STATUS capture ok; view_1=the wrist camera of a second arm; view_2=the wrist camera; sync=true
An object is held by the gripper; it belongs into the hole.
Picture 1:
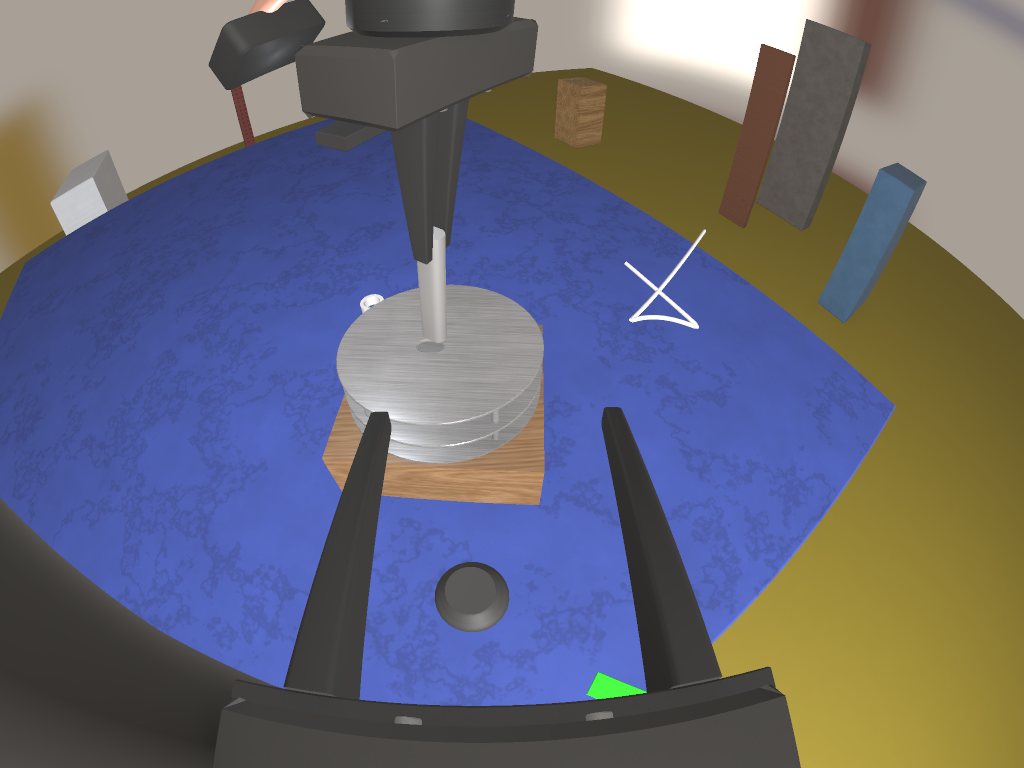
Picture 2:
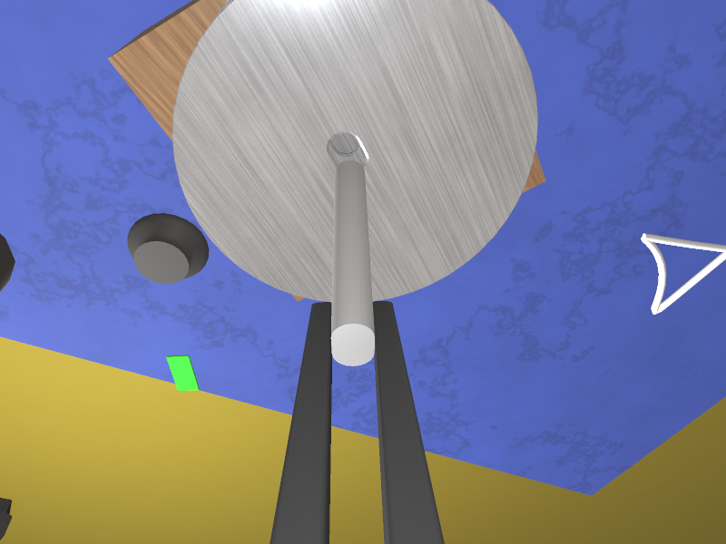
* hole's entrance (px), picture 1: (430, 345)
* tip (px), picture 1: (434, 334)
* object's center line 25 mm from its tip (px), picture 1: (433, 307)
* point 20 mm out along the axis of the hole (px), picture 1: (427, 322)
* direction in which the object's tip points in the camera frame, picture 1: [-0.08, 0.60, 0.80]
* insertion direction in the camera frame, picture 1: [-0.01, 0.70, 0.72]
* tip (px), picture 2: (349, 180)
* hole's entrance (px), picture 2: (347, 154)
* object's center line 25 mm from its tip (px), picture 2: (350, 218)
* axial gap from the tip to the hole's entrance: 12 mm
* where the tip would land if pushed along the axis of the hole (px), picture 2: (347, 167)
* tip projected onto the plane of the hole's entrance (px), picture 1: (436, 348)
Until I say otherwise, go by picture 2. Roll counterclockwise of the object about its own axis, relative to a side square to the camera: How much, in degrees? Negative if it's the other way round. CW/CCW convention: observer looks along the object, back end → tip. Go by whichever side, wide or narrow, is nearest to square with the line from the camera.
0
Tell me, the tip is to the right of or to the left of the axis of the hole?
left
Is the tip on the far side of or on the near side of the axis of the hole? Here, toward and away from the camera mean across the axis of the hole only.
far side
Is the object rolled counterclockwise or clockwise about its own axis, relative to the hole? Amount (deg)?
clockwise, 27°
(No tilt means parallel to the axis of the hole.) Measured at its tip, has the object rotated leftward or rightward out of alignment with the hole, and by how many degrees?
Rightward, 6°
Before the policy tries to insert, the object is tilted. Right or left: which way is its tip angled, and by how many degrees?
Right, 6 degrees
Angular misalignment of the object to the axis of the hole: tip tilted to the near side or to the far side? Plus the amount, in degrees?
near side, 6°
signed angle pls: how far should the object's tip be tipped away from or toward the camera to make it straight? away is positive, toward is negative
+6°
